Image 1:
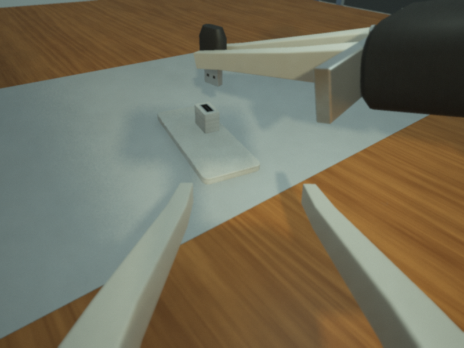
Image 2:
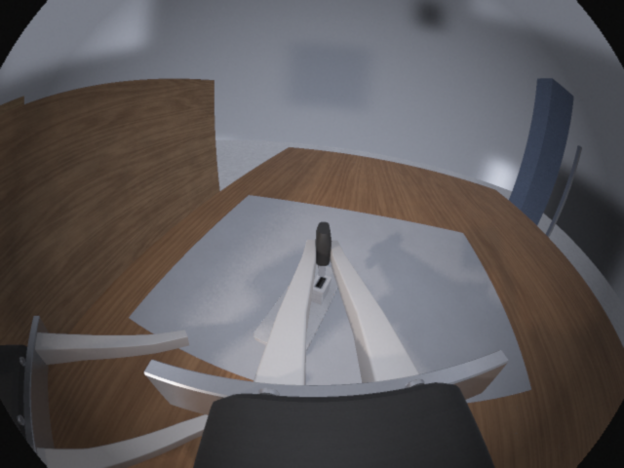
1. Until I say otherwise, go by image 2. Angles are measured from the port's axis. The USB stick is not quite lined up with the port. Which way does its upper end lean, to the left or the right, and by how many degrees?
To the left, 3°
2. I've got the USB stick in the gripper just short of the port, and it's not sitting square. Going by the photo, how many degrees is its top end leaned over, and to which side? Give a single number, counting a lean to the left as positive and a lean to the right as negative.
3°
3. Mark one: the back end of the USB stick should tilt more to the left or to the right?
right
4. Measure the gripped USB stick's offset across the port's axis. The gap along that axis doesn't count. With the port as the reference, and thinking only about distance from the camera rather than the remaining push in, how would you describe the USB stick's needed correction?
Further from the camera
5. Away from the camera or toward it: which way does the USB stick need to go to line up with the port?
away
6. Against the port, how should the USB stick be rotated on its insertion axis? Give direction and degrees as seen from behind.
Clockwise 24°
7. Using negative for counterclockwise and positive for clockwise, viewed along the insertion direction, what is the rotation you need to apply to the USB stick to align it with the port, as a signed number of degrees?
+24°
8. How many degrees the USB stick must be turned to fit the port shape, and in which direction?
24° clockwise
